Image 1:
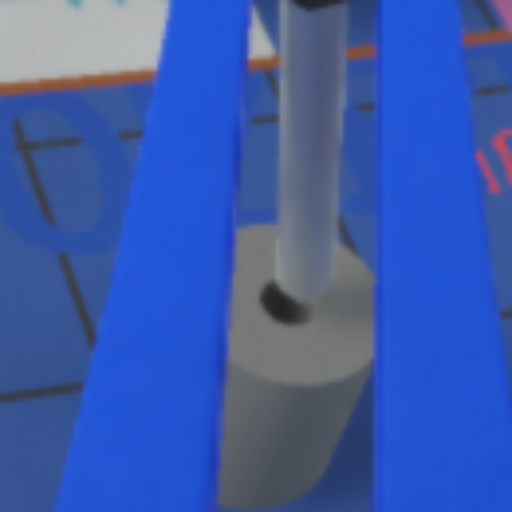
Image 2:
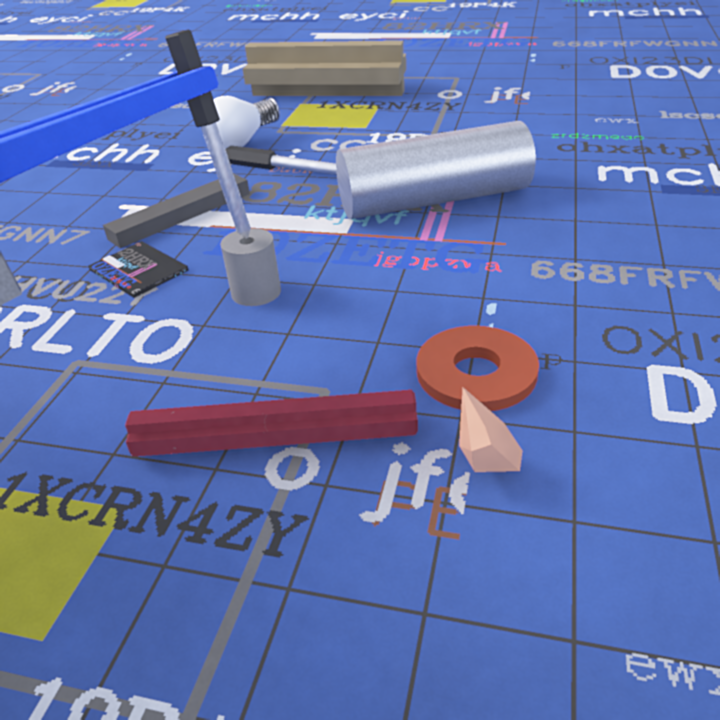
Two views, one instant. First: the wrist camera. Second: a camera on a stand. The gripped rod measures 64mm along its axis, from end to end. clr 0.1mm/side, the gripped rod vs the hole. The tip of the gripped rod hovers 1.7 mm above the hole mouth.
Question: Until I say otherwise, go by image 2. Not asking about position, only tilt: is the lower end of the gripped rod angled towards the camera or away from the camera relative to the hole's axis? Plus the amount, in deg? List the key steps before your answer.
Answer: If it were straight, the gripped rod would be seen about 63° from end-on
It's seen about 72° from end-on
Its back end leans 72 - 63 = 9° away from the camera, so its lower end points towards the camera
Answer: towards, 9°

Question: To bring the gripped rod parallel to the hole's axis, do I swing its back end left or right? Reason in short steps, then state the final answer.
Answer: Lower end at (246, 237)
50 mm back along its center line: (194, 82)
If it were straight, that would be at (217, 83)
The difference has a component of 23.5 px left
At about 3.46 px/mm, that's 23.5 / 3.46 = 6.8 mm
Its back end leans asin(6.8 / 50) = 8° that way, so its lower end points right
Answer: right

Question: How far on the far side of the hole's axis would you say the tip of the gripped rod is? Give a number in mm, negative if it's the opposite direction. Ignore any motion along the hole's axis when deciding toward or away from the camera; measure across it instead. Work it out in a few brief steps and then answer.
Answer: Image 2: lower end at (246, 237), hole at (246, 240)
Image 1: lower end at (304, 298), hole at (289, 302)
Let g be the gap along the axis, d the offset away from image 2's camera, and s the offset to the right in image 2
s ≈ 0.1 mm
In image 2 it looks 1.0 mm out along the axis: 0.89 g + 0.46 d = 1.0
In image 1 it looks 1.1 mm across the axis (right is positive): -0.89 d + 0.46 s = 1.1
Solving: g = 1.7 mm, d = -1.2 mm
Answer: -1.2
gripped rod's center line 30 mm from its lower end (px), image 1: (314, 52)
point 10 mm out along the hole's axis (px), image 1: (316, 230)
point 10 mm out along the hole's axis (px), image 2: (241, 213)
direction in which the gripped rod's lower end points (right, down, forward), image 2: [0.23, 0.83, 0.50]
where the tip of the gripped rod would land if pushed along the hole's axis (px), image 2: (247, 242)
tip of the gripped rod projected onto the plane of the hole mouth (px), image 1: (299, 310)
